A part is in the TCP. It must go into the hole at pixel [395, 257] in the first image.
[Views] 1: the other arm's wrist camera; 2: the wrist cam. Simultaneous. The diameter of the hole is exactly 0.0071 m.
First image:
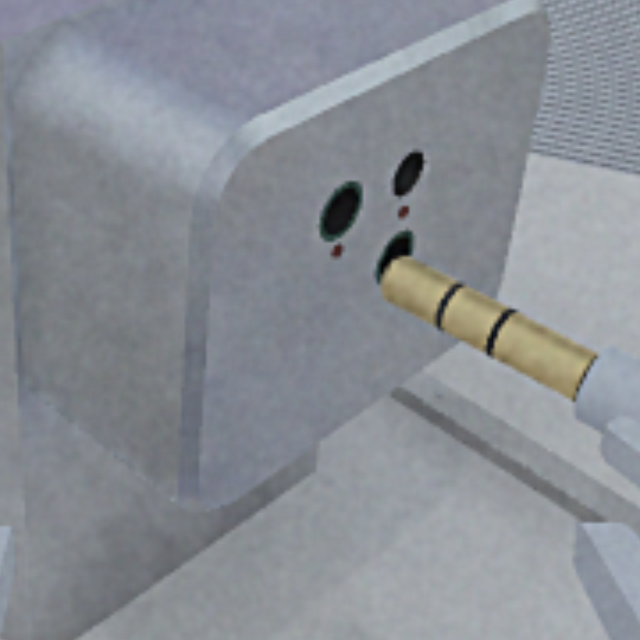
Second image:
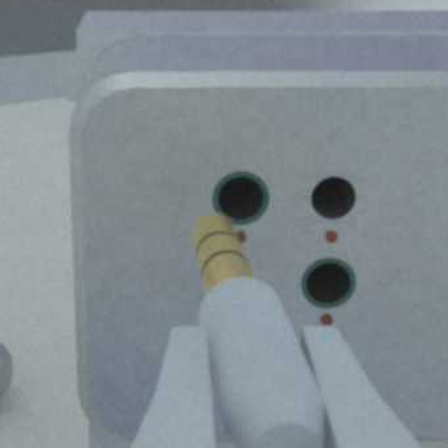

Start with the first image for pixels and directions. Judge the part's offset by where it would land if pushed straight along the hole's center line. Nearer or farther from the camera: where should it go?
farther
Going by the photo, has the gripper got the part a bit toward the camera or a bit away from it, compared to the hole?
A bit toward the camera, 23.6 mm.
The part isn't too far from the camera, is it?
No, it isn't.
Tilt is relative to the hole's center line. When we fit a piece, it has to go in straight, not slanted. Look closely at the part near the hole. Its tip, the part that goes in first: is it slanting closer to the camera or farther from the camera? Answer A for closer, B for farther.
A
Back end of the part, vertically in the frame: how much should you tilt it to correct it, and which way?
3°, down
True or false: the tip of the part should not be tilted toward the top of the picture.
False
